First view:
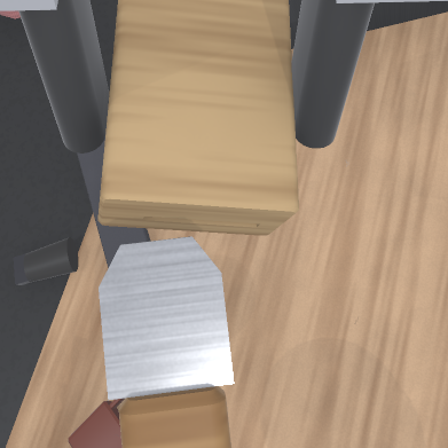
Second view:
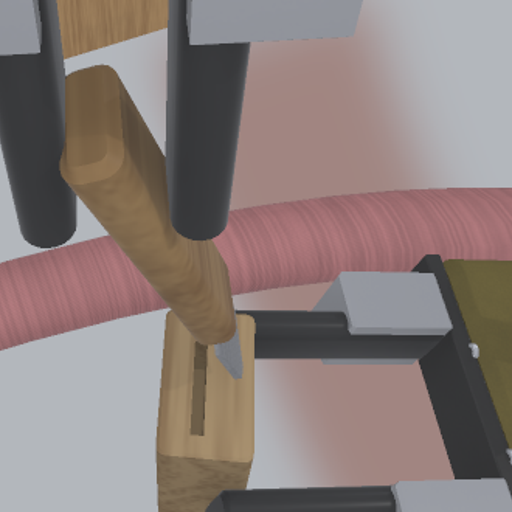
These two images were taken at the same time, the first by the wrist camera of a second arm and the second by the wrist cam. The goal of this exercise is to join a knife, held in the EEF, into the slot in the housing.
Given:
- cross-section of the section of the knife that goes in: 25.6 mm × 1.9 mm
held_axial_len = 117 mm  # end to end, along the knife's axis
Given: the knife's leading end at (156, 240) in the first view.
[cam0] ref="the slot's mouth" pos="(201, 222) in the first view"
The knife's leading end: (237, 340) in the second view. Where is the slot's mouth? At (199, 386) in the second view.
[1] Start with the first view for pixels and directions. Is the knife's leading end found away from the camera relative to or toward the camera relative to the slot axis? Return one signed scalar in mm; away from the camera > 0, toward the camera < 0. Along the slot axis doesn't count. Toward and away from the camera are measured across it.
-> -11.2
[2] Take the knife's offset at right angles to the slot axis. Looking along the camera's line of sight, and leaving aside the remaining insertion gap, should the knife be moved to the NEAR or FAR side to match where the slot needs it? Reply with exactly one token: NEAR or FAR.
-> FAR
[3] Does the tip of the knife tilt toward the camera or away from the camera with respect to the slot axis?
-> Toward
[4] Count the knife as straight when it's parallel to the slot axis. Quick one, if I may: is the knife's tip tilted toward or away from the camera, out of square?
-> Toward
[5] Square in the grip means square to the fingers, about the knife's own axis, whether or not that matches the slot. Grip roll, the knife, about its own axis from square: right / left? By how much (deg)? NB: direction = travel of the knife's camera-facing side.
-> 1° left
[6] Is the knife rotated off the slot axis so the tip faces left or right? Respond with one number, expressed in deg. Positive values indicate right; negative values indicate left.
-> -8
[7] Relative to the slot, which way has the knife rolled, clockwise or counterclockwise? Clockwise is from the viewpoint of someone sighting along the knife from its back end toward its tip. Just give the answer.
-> Counterclockwise
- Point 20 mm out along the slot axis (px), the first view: (199, 312)
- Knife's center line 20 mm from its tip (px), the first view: (166, 339)
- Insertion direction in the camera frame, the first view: [0.02, -0.91, 0.42]
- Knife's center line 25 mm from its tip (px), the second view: (217, 310)
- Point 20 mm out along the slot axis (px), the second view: (201, 354)
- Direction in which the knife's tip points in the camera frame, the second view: [0.33, 0.45, 0.83]
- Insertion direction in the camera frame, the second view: [0.06, 0.61, 0.79]
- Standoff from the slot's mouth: 7.1 mm
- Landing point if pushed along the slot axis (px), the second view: (236, 351)
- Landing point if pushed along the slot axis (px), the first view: (158, 207)
